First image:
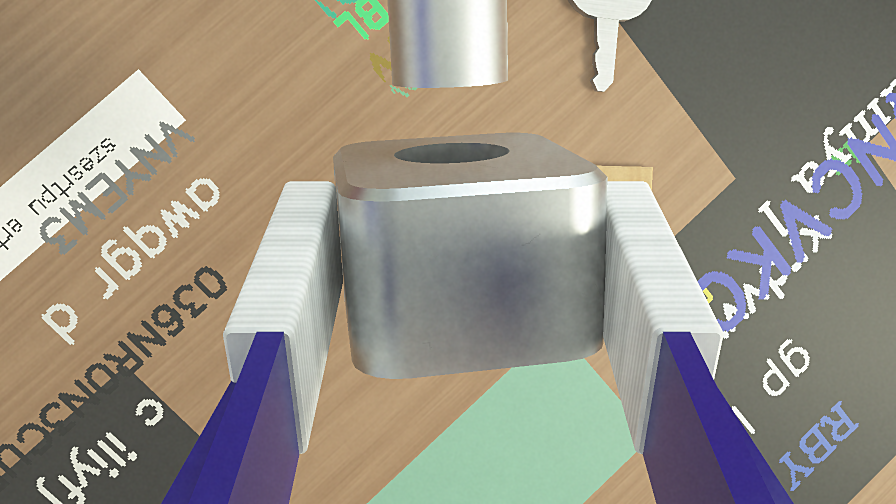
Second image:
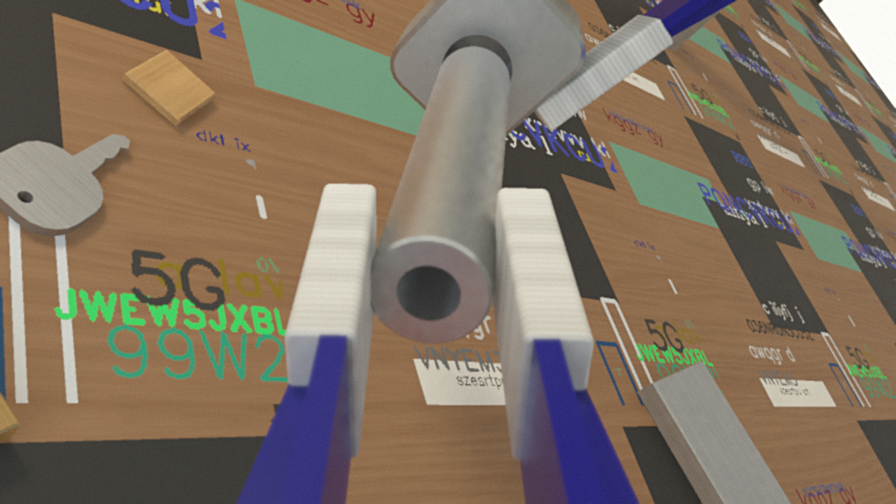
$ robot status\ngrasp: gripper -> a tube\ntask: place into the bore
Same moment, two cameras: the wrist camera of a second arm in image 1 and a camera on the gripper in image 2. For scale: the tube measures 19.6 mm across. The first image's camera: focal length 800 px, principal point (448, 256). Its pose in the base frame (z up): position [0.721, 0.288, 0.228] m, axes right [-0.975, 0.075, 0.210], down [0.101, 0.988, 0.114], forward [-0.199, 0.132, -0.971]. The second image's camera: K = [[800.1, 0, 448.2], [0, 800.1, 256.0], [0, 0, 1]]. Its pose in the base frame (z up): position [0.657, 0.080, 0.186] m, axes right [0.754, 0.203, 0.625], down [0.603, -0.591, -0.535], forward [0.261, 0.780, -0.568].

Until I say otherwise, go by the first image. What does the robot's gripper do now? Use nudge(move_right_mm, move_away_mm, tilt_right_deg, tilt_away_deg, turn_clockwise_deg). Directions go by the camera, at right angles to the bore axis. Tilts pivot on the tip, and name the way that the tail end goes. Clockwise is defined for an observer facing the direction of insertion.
nudge(-0.2, -0.1, 0, 0, 0)
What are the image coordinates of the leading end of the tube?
(450, 81)
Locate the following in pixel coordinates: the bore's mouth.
(451, 152)
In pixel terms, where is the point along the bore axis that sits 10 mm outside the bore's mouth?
(449, 93)
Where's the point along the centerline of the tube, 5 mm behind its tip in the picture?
(448, 51)
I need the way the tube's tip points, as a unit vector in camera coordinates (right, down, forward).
[0.04, 0.95, 0.30]
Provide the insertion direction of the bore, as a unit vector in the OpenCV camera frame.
[0.04, 0.95, 0.30]
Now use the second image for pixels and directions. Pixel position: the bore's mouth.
(476, 70)
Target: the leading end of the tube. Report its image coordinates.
(473, 82)
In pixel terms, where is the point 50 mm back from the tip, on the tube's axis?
(458, 153)
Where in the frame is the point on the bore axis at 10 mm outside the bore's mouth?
(474, 81)
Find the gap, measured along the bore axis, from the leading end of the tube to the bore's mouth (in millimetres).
12.0 mm
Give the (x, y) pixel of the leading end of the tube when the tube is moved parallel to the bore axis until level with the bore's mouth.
(476, 70)
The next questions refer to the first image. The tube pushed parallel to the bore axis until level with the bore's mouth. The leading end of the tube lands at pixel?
(452, 152)
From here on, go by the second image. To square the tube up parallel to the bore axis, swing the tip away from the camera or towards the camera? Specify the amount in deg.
0 deg
